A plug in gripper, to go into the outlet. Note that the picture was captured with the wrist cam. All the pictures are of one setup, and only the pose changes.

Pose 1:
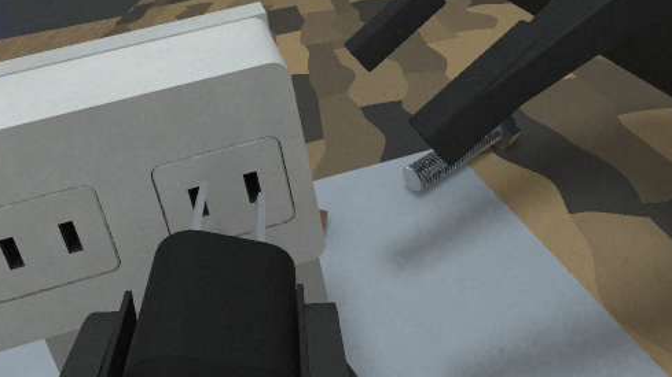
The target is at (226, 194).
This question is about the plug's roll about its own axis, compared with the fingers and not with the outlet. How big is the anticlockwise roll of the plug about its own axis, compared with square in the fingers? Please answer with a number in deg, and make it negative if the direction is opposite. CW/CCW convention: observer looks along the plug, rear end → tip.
-17

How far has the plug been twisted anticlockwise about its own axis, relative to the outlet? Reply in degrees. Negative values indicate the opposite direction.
-26

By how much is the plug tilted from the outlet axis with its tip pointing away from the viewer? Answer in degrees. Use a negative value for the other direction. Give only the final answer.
-7
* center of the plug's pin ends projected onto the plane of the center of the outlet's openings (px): (229, 185)
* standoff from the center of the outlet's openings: 4.5 mm

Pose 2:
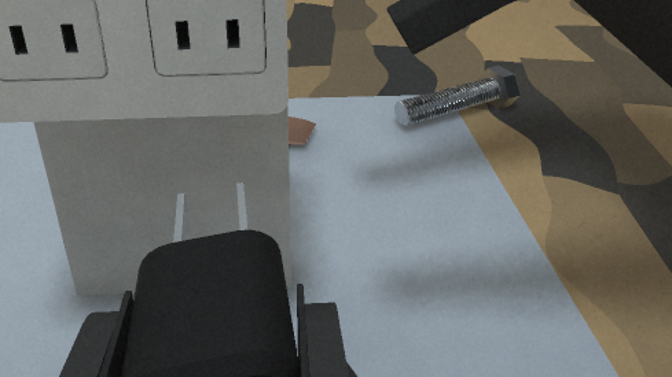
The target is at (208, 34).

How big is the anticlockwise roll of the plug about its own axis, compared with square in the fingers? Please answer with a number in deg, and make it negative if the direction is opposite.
5

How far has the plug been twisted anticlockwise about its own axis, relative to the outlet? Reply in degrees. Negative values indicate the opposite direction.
5

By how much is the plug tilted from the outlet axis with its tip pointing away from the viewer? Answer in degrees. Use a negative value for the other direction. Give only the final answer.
2
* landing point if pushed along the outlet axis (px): (224, 120)
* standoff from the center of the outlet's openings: 30.7 mm

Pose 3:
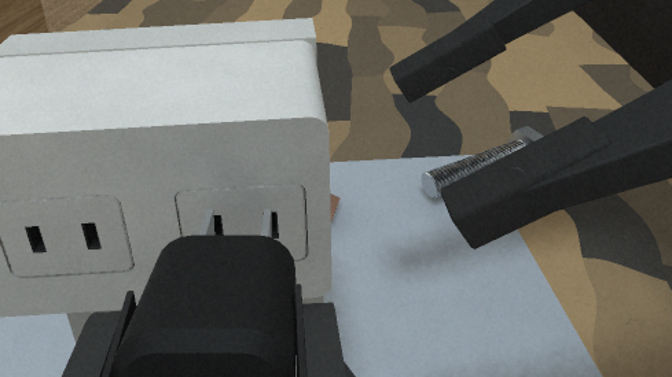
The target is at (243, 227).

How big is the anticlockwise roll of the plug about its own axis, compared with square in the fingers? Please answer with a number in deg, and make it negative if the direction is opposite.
0

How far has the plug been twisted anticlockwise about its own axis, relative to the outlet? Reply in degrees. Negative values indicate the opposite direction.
-2

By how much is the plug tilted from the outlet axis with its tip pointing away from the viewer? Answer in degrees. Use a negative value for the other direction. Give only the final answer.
12
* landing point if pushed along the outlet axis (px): (240, 212)
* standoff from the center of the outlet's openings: 2.5 mm

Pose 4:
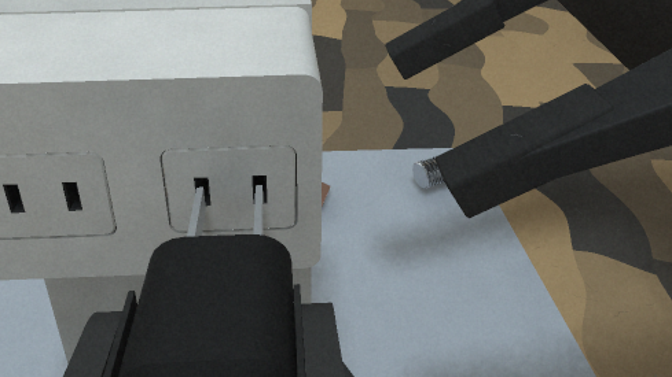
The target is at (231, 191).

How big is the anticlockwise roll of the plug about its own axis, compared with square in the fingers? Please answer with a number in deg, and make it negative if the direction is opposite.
0

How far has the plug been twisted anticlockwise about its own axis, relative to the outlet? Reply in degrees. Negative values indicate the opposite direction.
0

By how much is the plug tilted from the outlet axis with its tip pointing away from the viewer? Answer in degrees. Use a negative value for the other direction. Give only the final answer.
0
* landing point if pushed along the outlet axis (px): (231, 191)
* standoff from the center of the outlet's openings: 1.8 mm

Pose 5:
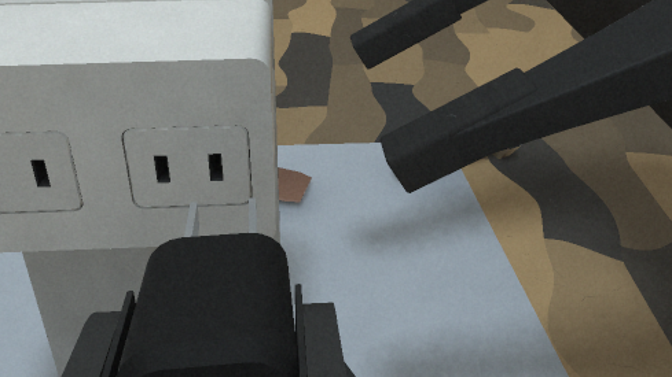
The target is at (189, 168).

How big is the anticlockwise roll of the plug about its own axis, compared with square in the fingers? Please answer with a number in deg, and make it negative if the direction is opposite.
0

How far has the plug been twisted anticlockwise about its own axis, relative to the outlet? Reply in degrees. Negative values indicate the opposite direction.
0

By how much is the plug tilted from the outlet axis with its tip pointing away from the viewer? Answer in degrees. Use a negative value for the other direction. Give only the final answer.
8
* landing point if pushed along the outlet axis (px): (227, 178)
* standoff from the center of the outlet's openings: 11.0 mm
